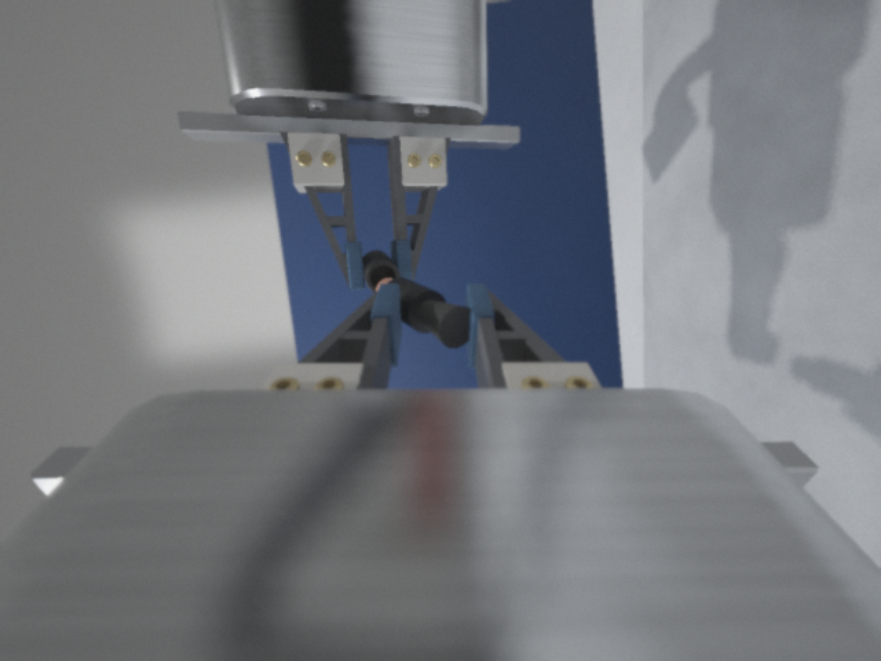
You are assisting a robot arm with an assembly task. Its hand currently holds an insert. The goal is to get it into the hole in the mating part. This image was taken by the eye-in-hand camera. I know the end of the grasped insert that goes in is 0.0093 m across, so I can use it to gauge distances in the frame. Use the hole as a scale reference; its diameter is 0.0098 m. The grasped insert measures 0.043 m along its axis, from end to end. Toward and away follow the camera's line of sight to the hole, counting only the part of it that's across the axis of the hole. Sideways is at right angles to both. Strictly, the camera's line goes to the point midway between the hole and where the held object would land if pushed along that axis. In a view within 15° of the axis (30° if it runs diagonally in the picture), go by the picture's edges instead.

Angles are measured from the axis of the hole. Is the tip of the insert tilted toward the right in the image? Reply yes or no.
no
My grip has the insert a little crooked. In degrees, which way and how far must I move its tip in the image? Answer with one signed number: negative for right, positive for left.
-16°
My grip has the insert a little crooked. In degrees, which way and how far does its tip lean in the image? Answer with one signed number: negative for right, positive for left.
16°
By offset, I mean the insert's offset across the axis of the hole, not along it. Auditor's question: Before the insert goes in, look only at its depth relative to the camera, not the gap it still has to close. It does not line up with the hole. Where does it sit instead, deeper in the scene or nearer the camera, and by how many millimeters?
Deeper in the scene, 2.1 mm
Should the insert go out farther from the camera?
No
